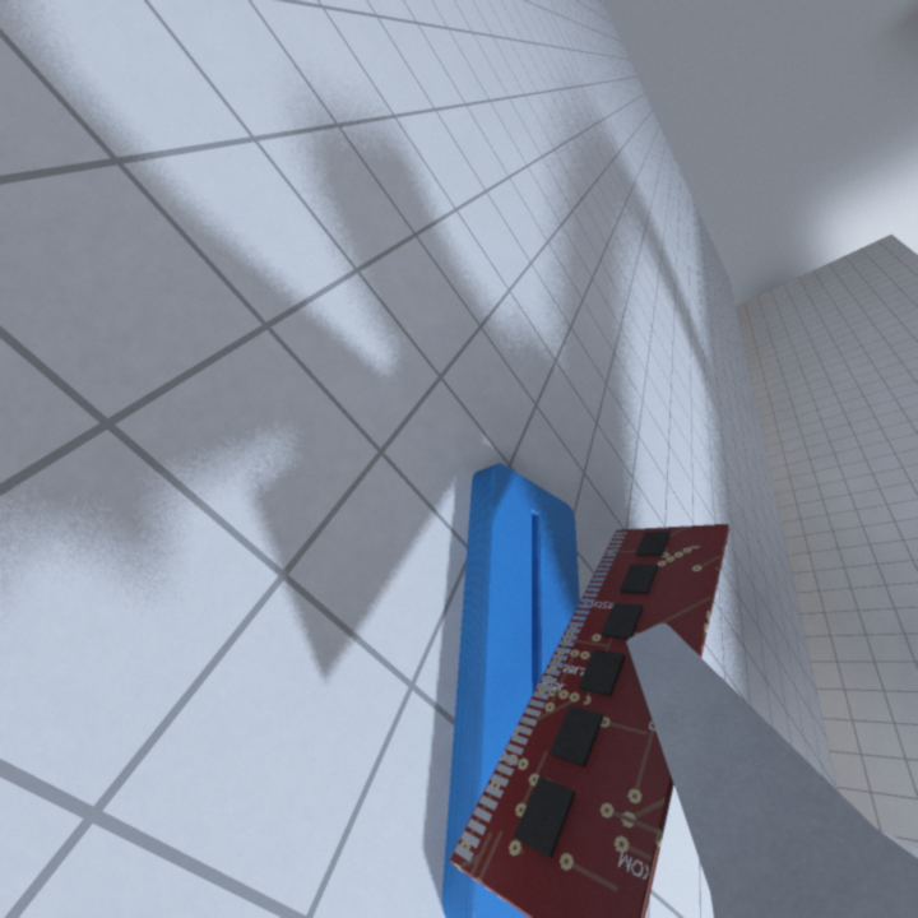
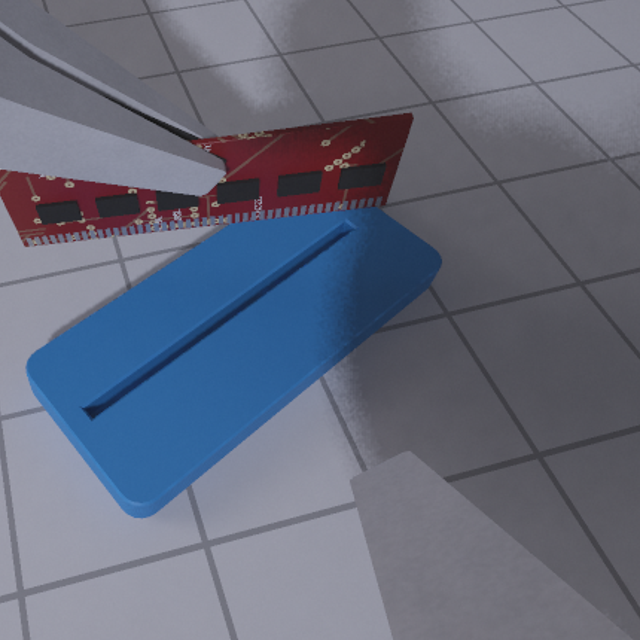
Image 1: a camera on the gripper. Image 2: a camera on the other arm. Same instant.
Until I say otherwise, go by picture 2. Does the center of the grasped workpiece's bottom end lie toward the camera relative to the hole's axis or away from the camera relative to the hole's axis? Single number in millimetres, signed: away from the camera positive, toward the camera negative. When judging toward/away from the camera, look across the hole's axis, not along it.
12.1

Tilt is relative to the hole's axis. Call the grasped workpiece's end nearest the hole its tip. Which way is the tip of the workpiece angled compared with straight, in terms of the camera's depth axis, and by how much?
Away from the camera, 6.6°

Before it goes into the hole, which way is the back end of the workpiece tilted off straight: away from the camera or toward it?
The back end is tilted 6.6° toward the camera.
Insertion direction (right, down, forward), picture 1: [-0.71, 0.30, 0.64]

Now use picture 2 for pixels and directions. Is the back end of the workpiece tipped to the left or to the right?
left

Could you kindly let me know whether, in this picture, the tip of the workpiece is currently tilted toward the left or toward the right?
The tip is tilted toward the right.
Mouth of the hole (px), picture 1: [537, 665]
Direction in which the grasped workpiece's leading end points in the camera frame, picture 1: [-0.70, 0.16, 0.69]
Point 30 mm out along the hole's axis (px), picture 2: [245, 233]
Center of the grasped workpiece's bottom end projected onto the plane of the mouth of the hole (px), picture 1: [500, 649]

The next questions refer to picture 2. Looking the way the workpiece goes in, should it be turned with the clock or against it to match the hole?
Against it

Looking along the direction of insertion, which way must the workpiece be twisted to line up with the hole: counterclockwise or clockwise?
counterclockwise
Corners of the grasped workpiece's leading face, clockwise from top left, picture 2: [33, 241], [374, 201], [376, 207], [33, 246]
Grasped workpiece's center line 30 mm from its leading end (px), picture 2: [195, 142]
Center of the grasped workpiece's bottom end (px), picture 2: [200, 224]
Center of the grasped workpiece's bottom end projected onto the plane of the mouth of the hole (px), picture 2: [197, 266]
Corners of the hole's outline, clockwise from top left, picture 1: [532, 512], [538, 516], [543, 883], [534, 886]
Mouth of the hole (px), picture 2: [232, 308]
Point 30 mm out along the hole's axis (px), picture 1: [642, 666]
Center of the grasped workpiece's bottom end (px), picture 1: [558, 648]

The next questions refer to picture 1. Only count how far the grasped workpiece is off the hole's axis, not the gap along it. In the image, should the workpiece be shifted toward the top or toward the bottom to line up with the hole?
Toward the bottom

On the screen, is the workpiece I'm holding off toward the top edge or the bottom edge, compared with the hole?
top

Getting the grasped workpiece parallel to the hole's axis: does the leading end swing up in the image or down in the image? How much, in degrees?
Down, 8.3°

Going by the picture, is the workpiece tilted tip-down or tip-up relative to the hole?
tip-up

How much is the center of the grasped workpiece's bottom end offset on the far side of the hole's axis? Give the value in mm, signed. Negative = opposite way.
-15.5
